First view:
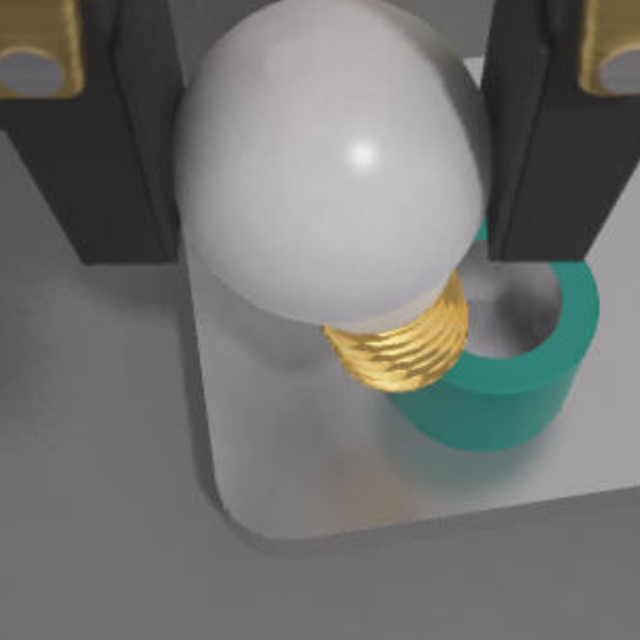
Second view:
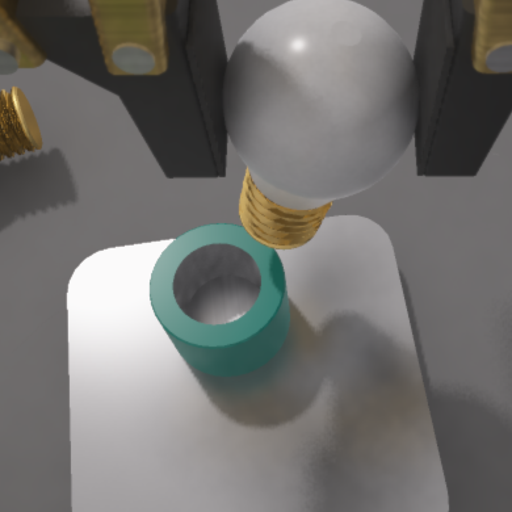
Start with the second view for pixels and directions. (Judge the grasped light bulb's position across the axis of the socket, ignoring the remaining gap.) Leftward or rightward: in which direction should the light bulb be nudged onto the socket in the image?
Leftward

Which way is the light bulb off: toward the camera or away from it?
Away from the camera, 7.0 mm.

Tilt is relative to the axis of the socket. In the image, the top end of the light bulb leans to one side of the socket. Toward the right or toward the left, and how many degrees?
Toward the right, 13°

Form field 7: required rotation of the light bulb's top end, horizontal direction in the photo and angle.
Left, 13°
